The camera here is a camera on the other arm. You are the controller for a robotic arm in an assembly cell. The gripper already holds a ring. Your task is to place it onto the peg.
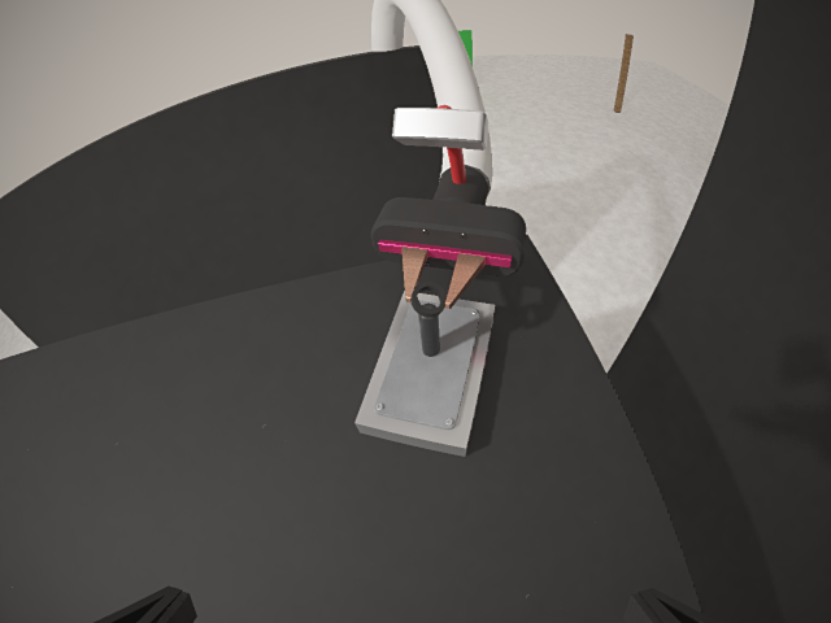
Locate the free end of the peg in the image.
[427, 310]
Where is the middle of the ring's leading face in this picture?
[427, 301]
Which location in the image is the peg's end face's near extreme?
[428, 316]
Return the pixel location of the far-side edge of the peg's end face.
[427, 303]
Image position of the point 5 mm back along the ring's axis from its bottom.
[429, 298]
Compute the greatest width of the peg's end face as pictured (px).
17 px
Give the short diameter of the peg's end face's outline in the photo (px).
13 px
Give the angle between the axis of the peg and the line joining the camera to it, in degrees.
39.1 degrees
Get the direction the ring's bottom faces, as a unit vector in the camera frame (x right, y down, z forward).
[-0.20, 0.42, 0.89]
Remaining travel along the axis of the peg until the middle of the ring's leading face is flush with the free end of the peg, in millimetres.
12.8 mm
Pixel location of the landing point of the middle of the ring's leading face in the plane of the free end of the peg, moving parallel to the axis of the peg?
[428, 311]
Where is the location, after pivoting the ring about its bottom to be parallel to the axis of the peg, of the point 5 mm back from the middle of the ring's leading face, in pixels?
[427, 297]
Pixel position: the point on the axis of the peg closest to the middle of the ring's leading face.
[427, 300]
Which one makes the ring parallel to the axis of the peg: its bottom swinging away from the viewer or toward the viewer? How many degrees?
toward, 14.8 degrees
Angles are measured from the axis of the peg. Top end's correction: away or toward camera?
away
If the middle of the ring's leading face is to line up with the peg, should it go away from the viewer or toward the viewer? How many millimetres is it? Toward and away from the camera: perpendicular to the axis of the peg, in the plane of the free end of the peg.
away, 1.3 mm
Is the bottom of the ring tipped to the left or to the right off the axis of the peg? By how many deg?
left, 15.5 degrees
